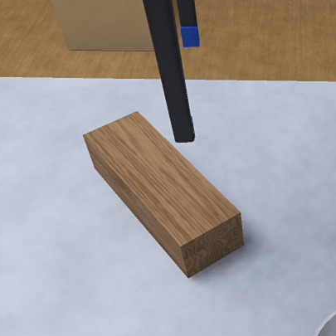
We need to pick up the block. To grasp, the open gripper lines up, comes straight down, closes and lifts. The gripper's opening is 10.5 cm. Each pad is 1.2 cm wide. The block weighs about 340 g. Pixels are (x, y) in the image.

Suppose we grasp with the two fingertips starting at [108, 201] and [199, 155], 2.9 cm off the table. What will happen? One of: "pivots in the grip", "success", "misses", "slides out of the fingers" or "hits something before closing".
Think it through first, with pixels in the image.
Way in: clear.
The fingers overlap it by 1.8 cm from their tips.
Width at the pads: 6.3 cm
Once gripped, the pads press on it head-on.
Weight: about 340 g
Center of mass: [160, 188], 1.2 cm horizontally from the middle of where it's gripped
The pads can hold that.
Answer: success
